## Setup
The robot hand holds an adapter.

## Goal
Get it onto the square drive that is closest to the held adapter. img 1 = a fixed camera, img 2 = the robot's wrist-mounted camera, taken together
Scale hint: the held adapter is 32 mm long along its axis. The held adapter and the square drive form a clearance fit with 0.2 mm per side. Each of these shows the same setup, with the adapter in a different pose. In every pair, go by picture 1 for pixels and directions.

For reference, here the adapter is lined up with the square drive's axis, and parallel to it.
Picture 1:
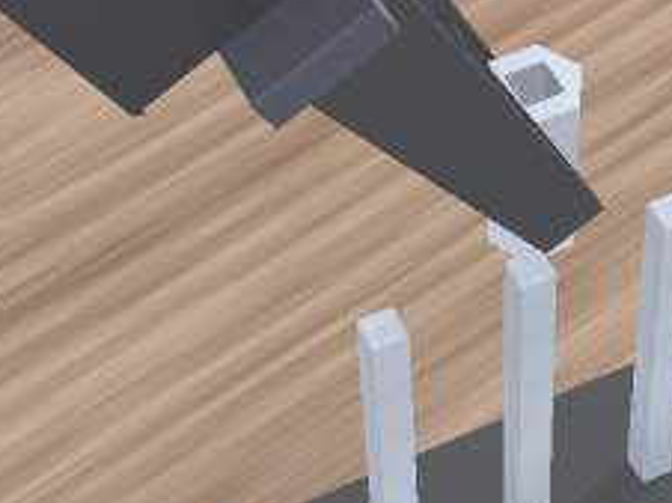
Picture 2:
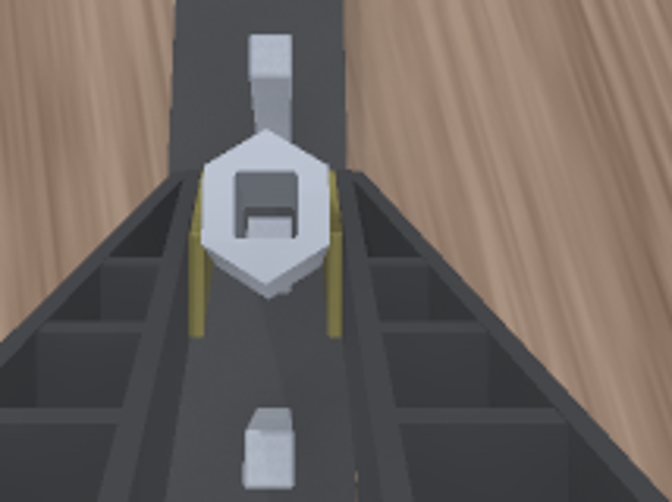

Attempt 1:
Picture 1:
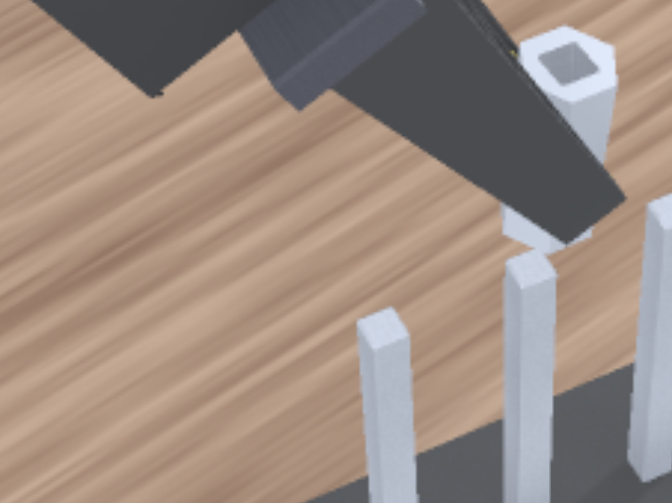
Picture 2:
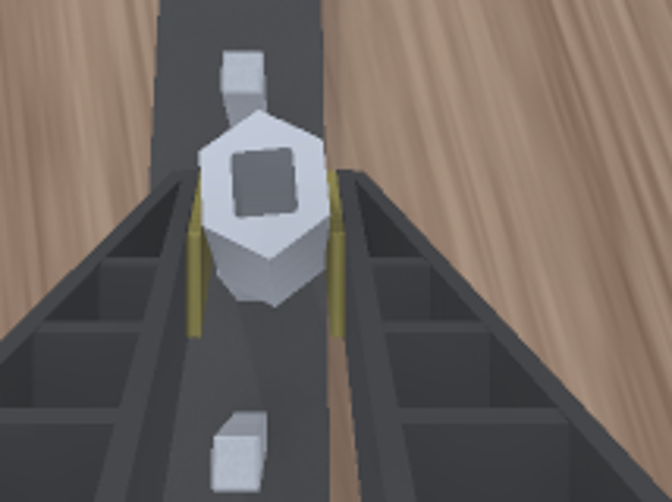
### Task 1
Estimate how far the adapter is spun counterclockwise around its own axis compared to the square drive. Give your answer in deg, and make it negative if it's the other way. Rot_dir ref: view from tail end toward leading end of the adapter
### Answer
+5
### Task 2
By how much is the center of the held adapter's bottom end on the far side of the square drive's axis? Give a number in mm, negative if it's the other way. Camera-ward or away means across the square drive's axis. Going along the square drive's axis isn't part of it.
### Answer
-4.1
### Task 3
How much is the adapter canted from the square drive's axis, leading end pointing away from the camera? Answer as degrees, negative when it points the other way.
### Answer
-3
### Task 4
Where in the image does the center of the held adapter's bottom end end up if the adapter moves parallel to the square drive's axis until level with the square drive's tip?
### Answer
(543, 286)
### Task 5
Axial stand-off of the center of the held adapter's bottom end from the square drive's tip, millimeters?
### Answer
17.2 mm

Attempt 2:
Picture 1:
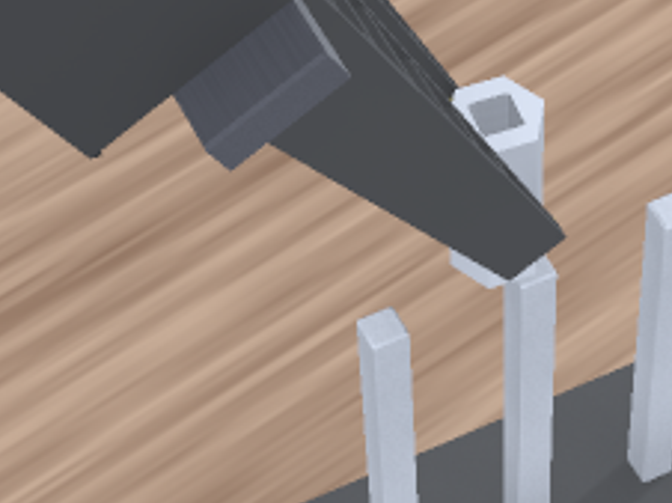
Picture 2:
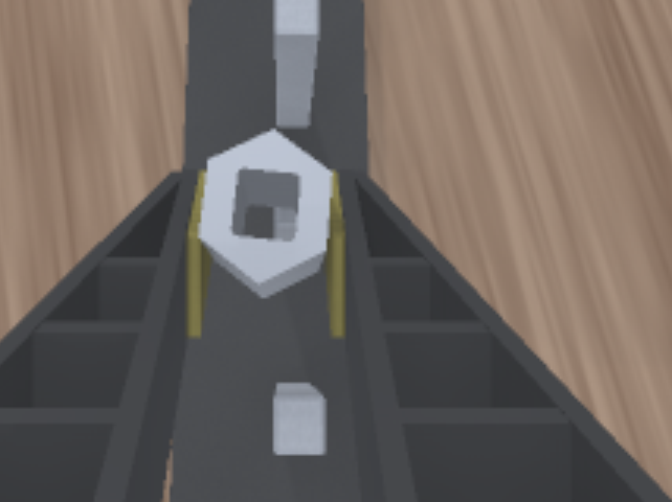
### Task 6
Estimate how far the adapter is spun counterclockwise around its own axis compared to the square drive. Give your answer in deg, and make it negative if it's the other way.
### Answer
-6
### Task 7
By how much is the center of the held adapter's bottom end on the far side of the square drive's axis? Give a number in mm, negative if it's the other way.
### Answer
+1.4
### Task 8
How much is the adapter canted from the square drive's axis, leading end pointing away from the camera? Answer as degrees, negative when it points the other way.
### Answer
0
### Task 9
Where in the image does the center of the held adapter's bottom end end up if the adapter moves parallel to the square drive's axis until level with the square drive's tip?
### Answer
(495, 258)
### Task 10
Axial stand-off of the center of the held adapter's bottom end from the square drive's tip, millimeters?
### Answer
1.9 mm

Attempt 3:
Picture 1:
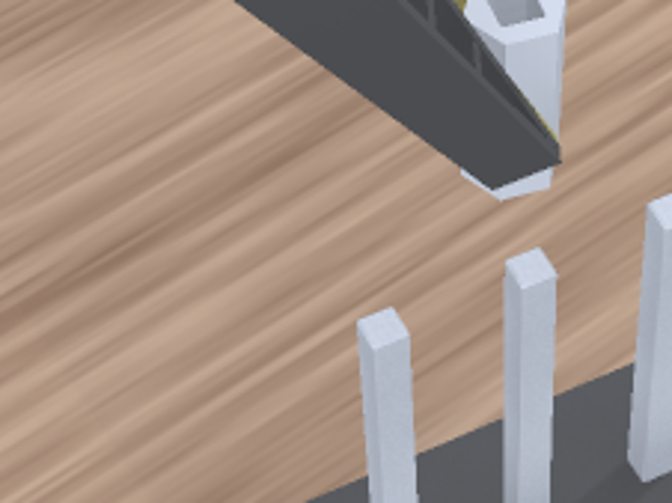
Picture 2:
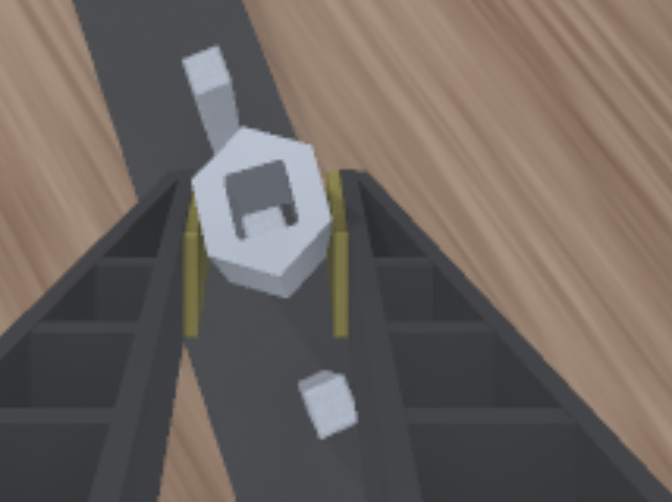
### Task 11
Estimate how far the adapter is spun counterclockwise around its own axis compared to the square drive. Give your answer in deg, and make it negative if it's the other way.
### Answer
-7
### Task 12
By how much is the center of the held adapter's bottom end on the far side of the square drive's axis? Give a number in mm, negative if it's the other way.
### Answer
-1.7
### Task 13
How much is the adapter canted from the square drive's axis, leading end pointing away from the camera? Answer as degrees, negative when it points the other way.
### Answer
-2
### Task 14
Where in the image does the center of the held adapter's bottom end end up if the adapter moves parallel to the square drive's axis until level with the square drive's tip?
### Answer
(508, 274)
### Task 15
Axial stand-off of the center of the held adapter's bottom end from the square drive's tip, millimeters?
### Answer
26.9 mm

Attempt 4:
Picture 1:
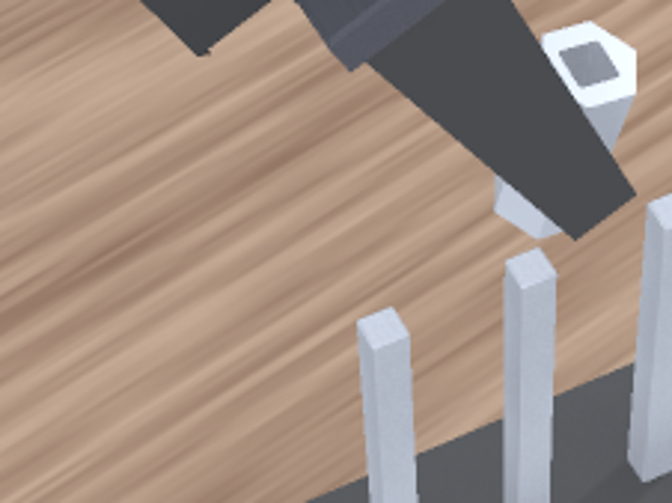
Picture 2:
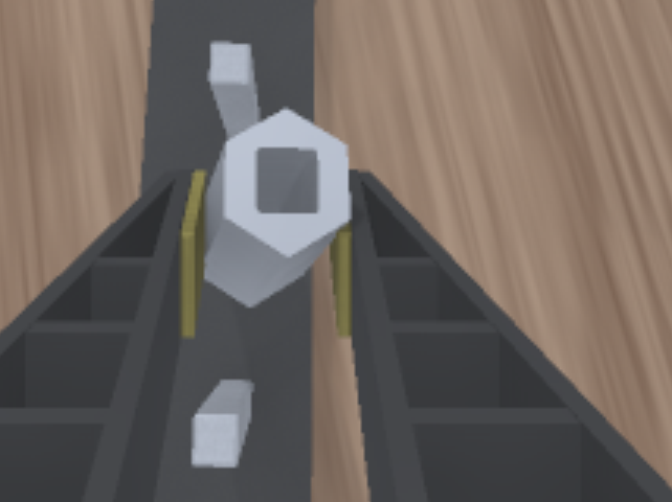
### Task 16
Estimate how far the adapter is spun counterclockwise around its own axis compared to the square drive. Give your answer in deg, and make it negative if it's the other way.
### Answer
+1
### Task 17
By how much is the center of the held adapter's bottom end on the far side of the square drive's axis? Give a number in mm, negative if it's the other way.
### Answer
-4.8
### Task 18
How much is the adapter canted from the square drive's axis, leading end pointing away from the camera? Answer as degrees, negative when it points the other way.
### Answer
+3
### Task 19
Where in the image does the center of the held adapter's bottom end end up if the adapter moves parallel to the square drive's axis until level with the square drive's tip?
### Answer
(536, 290)
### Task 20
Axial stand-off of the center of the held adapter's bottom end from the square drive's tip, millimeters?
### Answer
22.6 mm

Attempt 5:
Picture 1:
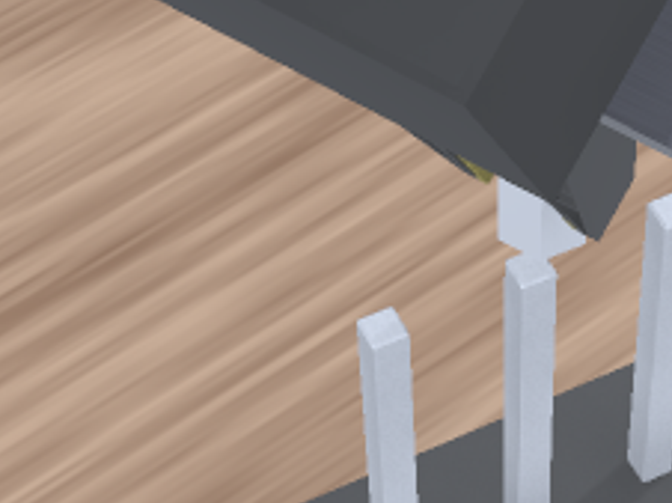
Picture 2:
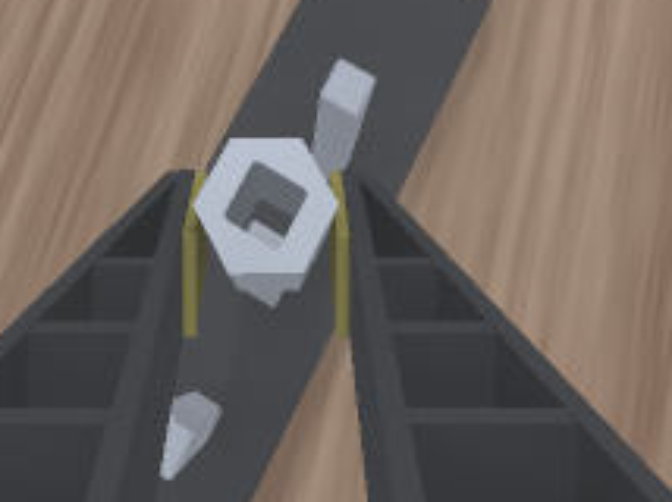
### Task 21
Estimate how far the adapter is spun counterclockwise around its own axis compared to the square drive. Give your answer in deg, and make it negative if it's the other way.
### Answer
-1
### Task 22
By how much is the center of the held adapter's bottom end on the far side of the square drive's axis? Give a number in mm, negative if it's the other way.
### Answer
+0.6
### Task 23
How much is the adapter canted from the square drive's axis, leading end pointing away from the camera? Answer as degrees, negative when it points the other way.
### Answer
0
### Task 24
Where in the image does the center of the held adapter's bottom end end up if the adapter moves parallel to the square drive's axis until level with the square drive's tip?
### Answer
(541, 263)
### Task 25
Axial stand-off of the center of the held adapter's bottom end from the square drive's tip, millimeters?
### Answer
10.0 mm
